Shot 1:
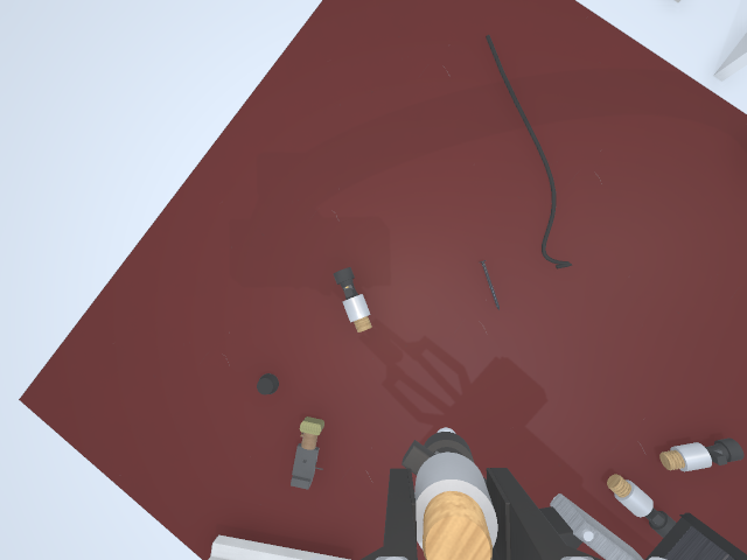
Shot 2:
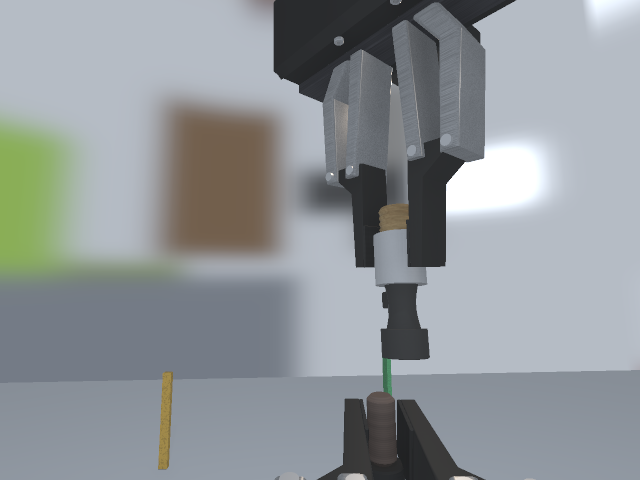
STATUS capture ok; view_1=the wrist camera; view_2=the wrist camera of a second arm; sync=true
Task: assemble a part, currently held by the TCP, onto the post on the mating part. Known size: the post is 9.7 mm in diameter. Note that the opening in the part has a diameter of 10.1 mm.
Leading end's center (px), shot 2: [405, 357]
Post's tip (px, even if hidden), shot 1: [472, 524]
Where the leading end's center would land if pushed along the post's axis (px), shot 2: [406, 374]
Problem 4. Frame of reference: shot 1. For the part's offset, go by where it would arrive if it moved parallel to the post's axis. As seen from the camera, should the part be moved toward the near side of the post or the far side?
far
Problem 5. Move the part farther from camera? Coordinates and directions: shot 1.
Yes
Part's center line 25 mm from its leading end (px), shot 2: [401, 299]
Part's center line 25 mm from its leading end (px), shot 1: [449, 480]
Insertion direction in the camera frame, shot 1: [0.07, 0.05, 1.00]
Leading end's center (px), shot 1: [446, 456]
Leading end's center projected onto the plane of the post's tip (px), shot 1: [444, 450]
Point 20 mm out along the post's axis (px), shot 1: [482, 555]
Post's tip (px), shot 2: [380, 394]
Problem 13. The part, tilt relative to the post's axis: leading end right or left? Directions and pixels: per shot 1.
Right
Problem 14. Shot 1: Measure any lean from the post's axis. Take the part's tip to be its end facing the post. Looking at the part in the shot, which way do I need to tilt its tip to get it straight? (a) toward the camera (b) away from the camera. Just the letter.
a
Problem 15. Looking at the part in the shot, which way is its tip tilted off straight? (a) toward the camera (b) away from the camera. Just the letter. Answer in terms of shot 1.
b
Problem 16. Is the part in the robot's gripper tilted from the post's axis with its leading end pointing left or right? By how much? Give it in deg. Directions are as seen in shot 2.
Right, 1°
